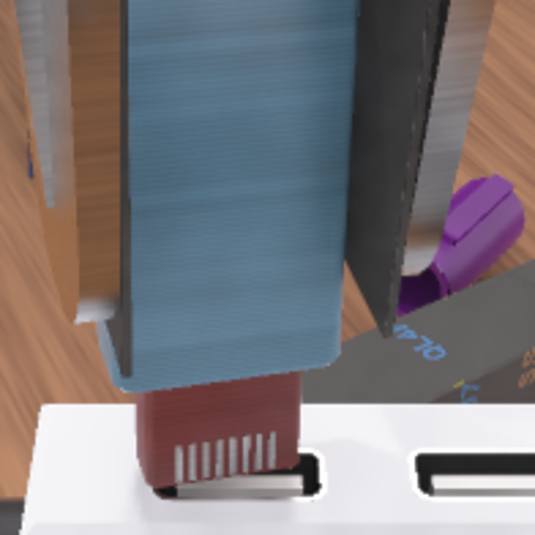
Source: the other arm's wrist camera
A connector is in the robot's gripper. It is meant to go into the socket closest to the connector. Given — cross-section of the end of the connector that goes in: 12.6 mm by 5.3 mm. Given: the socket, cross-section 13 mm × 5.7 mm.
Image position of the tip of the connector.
x=217, y=460
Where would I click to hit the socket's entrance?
x=239, y=474
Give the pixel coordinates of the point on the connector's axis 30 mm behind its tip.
x=218, y=116
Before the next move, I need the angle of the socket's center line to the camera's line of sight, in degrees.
50°
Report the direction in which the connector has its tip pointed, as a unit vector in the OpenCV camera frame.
[-0.01, 0.84, 0.54]
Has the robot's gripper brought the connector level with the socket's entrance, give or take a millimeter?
yes
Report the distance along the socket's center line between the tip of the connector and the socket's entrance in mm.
0.4 mm
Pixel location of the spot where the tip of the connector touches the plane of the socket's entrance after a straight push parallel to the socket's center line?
x=217, y=464
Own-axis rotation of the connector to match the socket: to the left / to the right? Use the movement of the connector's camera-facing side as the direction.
left
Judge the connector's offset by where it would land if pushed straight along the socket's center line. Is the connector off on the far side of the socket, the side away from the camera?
Yes
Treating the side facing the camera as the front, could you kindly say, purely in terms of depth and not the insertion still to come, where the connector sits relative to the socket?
Behind it
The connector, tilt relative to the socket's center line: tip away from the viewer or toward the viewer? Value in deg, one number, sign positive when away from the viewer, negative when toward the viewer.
-3
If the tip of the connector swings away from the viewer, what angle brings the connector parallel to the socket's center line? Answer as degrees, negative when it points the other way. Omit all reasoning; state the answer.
3
